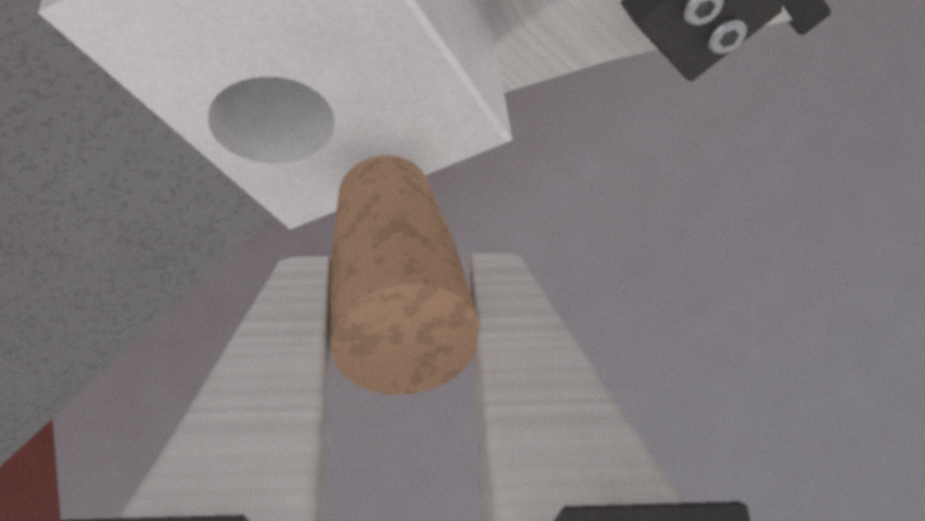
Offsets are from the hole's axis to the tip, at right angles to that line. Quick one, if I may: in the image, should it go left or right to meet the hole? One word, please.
left
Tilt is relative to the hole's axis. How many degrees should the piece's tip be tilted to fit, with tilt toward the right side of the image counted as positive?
1.6°
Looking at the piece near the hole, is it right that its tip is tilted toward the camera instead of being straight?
No
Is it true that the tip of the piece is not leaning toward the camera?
Yes
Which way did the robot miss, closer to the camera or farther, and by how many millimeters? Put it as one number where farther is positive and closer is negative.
+11 mm
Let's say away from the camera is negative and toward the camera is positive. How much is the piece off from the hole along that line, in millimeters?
-11 mm
